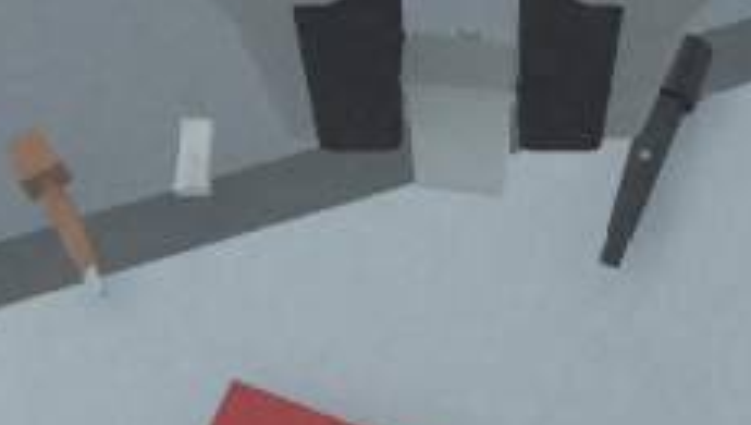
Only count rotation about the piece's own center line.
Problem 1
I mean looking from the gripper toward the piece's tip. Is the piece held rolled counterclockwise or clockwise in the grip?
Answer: Clockwise
